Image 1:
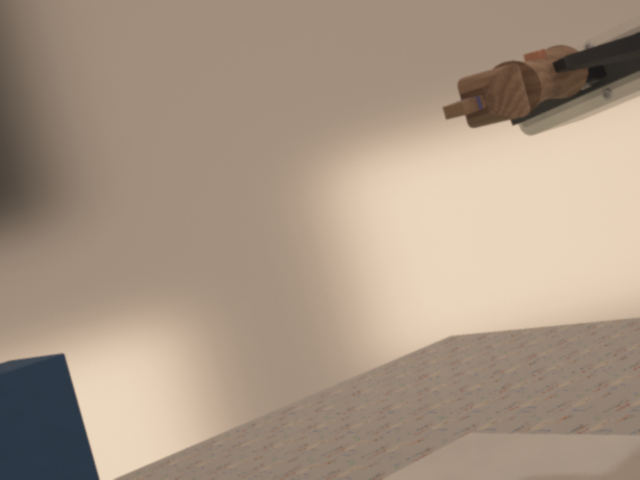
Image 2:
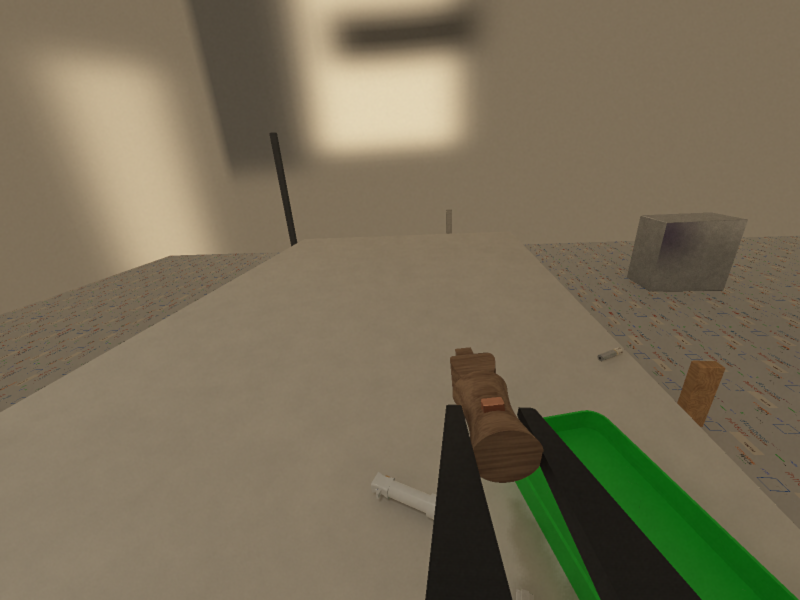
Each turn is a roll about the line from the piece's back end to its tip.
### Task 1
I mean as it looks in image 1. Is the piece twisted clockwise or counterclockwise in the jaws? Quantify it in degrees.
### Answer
clockwise, 9 degrees
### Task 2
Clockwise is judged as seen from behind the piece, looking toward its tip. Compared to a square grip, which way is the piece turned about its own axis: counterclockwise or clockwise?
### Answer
counterclockwise
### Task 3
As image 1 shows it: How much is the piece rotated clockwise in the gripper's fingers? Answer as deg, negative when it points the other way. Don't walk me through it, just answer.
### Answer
9
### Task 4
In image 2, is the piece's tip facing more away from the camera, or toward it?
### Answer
away
